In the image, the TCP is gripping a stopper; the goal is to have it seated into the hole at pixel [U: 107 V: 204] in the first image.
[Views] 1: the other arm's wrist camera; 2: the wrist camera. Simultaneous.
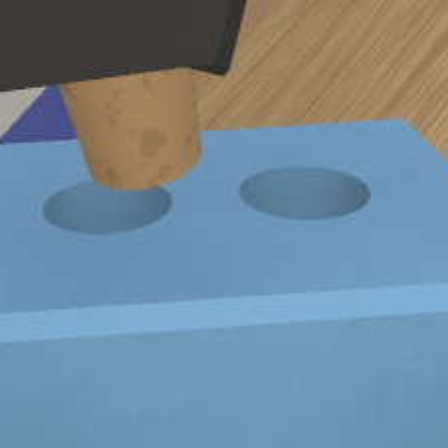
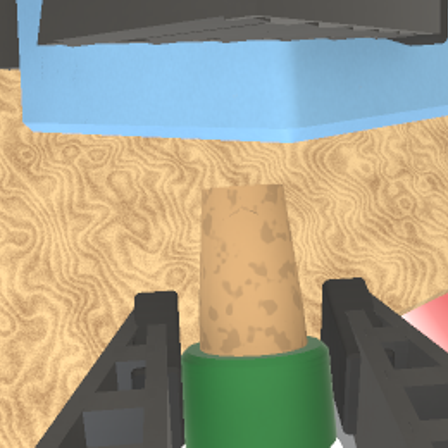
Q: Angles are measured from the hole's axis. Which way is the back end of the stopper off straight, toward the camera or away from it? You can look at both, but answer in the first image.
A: Toward the camera, by 8°.
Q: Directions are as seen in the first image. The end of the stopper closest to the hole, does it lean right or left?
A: It leans right.
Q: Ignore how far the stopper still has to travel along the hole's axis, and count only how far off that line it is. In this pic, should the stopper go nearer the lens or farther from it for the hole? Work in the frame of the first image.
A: Farther
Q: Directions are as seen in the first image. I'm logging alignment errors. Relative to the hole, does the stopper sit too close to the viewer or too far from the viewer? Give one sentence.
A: It sits too close to the viewer.
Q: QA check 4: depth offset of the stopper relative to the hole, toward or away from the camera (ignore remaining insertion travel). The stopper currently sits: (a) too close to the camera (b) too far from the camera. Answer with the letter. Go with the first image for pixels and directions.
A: a
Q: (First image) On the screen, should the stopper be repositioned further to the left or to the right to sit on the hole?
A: It should be repositioned further to the left.
